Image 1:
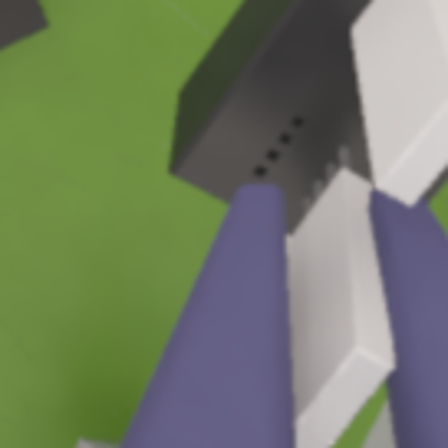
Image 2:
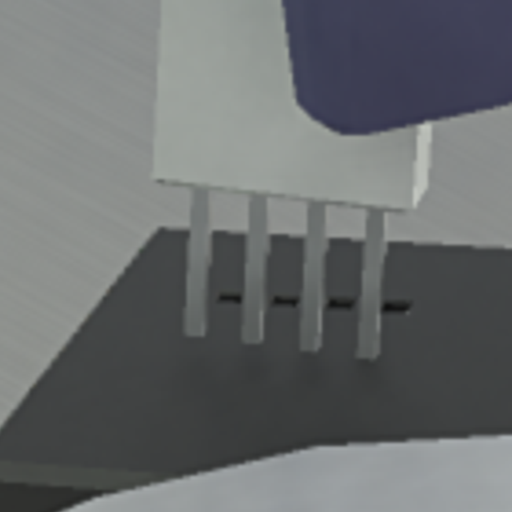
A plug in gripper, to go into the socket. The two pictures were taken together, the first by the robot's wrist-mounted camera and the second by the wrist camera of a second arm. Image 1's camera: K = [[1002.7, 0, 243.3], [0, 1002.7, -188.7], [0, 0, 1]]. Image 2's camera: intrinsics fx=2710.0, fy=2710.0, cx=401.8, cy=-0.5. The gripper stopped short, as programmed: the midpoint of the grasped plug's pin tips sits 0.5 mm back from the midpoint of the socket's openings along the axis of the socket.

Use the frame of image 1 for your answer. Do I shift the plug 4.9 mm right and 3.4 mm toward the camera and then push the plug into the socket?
Not yet. That move goes the wrong way. Tilt the plug's rear end 6° away from the camera, pivoting on its tip. Shift the plug 4.9 mm left and 3.4 mm toward the camera. Then guide it straight in.
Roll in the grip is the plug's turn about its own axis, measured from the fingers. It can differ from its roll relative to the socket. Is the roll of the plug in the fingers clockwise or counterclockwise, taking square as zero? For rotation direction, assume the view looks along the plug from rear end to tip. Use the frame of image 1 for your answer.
clockwise
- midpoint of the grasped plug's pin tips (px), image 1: (325, 175)
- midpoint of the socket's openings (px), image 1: (279, 147)
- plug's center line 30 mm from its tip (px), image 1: (336, 393)
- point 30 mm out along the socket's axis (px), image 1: (283, 387)
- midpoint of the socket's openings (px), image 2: (311, 301)
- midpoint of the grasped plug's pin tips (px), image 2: (280, 344)
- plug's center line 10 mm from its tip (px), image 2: (294, 120)
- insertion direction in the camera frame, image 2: [0.02, 0.96, 0.28]
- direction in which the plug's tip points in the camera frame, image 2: [-0.07, 0.97, 0.22]
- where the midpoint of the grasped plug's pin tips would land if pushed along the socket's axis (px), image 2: (280, 354)
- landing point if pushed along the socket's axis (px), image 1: (325, 172)
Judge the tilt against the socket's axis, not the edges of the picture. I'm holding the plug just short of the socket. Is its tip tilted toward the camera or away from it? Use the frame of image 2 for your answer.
Toward the camera.
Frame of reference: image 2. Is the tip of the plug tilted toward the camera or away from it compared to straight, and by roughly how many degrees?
Toward the camera, 3°
